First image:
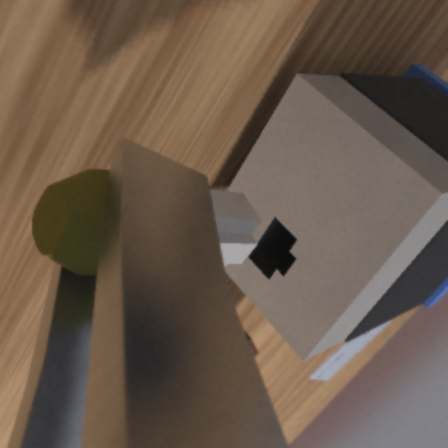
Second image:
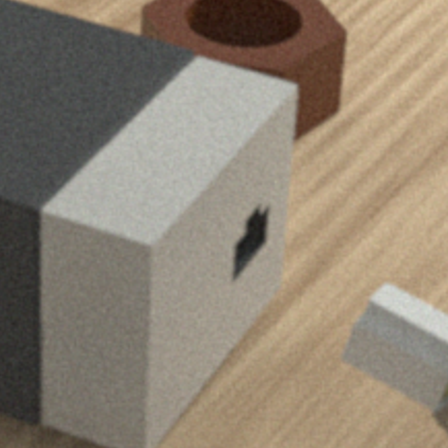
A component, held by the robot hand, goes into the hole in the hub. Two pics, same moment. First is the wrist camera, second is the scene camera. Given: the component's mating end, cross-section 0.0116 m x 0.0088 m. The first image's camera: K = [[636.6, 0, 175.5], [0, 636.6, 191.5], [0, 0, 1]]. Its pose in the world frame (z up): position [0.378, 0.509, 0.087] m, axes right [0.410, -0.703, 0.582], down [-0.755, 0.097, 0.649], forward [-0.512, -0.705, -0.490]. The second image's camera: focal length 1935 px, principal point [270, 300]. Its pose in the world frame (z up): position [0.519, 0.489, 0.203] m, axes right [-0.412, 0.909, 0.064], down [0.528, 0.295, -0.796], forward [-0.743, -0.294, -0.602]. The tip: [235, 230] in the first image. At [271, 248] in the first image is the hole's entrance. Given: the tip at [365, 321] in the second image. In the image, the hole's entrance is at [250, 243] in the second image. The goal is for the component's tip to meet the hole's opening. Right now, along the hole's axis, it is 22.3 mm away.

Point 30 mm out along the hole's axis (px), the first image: [170, 275]
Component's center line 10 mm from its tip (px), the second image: [429, 356]
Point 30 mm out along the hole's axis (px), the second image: [445, 304]
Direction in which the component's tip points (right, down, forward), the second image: [-0.85, -0.47, 0.23]
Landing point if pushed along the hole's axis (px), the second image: [217, 273]
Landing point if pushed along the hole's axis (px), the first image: [306, 214]

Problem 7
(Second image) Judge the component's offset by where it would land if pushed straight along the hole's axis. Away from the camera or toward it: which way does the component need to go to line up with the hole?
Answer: away

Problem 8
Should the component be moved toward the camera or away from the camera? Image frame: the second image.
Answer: away from the camera

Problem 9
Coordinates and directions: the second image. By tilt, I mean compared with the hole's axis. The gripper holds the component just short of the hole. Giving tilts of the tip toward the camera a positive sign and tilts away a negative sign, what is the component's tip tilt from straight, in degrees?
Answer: +3°

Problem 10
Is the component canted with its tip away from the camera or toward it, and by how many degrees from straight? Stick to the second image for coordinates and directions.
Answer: Tip toward the camera, 3°

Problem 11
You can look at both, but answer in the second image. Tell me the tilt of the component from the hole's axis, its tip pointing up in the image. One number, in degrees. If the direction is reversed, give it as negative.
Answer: +11

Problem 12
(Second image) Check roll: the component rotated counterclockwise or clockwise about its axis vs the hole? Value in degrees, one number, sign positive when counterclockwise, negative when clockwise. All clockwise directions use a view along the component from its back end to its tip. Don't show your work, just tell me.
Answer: -4

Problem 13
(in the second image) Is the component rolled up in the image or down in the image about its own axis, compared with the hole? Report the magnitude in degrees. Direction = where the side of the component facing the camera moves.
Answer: Up, 4°

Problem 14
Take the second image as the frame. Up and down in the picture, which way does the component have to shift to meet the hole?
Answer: Up

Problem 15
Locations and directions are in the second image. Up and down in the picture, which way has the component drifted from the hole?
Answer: Down
